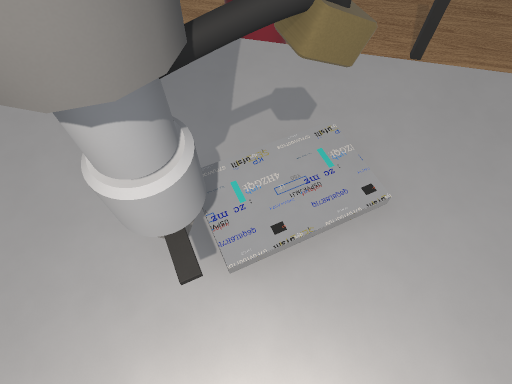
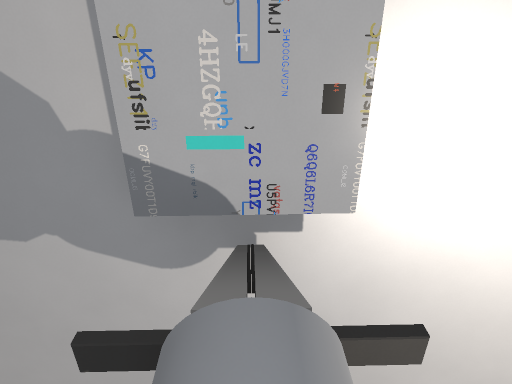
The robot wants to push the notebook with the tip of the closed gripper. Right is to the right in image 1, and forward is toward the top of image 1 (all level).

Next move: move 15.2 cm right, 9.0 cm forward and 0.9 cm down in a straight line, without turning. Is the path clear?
No.
